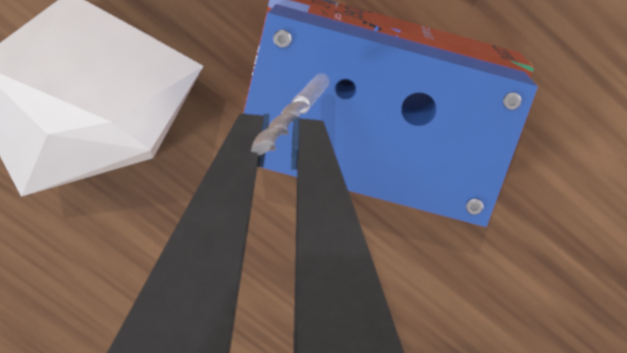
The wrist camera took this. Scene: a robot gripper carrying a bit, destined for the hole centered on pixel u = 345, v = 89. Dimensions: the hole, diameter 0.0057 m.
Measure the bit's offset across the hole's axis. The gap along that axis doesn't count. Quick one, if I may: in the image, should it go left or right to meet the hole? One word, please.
right

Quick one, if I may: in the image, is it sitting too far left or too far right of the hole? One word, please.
left

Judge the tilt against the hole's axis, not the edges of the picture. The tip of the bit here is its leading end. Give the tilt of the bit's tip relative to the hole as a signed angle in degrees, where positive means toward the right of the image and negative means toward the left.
+6.2°

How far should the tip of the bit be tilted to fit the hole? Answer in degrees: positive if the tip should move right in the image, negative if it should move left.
-6.2°

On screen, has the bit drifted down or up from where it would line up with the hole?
Up

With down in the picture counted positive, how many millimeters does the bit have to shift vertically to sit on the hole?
5 mm

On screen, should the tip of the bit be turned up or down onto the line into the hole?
up

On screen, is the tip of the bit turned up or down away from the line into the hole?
down

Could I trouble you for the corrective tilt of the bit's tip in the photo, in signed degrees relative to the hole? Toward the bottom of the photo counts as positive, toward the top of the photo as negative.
-2.5°
